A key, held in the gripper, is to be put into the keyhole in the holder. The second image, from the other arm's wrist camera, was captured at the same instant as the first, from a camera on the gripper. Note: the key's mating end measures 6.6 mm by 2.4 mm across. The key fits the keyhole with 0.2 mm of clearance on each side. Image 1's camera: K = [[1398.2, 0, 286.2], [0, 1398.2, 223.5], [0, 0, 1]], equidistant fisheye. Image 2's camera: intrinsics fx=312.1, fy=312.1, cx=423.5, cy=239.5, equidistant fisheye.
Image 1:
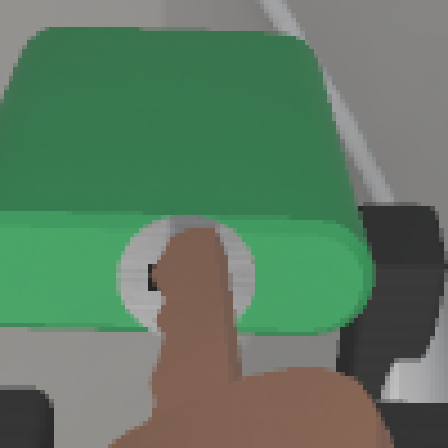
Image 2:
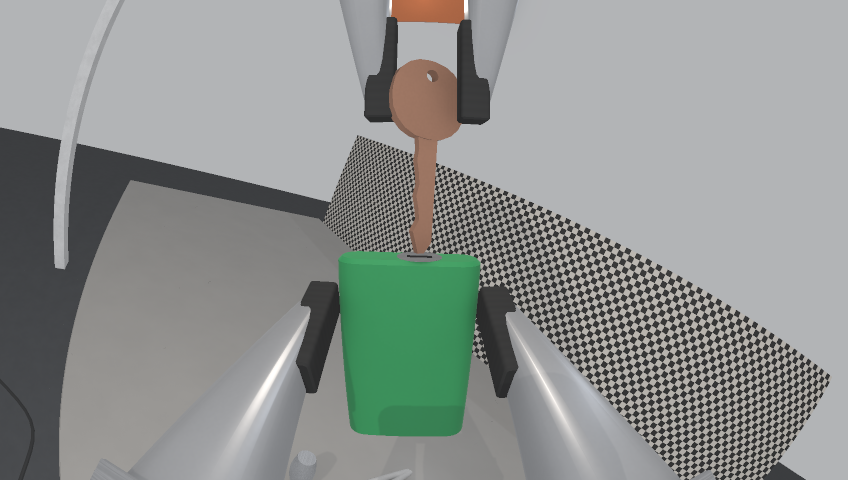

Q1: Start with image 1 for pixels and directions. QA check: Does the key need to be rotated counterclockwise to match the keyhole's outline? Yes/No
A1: No
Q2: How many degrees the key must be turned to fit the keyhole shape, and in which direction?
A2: 29° clockwise
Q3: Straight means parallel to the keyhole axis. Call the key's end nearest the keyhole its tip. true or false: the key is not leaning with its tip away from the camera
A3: false
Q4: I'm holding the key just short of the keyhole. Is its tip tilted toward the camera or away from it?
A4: Away from the camera.
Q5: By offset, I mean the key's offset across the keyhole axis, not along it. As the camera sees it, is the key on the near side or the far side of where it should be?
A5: the near side
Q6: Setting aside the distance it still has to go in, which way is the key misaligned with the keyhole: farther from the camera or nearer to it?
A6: Nearer
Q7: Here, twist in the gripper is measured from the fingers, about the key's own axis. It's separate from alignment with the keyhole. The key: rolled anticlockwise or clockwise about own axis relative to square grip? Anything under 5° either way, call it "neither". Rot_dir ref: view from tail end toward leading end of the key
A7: anticlockwise
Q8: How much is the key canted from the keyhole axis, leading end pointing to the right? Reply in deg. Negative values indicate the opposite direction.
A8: -2
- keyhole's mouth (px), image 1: [186, 278]
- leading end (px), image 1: [186, 243]
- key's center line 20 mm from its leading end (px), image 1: [191, 339]
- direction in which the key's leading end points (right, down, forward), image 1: [-0.09, -0.36, 0.93]
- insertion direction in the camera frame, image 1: [-0.06, -0.40, 0.91]
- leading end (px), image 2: [418, 252]
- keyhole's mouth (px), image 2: [419, 256]
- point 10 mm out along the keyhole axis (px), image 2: [420, 220]
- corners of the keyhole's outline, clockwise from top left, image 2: [407, 255], [431, 255], [432, 258], [406, 257]
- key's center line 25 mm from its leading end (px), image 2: [423, 166]
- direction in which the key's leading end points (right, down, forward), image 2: [-0.06, 0.99, 0.12]
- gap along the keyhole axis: 0.2 mm
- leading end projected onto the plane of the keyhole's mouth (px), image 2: [418, 253]
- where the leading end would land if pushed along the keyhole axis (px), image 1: [186, 242]
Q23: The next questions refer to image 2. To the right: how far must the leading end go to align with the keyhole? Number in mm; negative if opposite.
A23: 0.3
